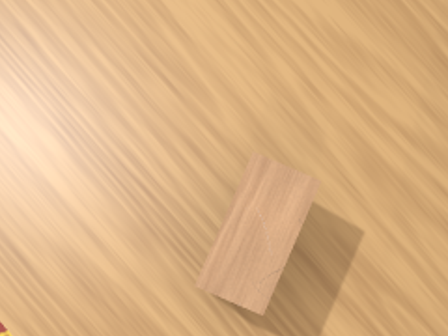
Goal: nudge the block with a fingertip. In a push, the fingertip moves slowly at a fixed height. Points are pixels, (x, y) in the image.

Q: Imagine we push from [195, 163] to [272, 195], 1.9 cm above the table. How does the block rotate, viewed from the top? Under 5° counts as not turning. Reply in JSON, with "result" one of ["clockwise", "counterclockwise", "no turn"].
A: {"result": "clockwise"}
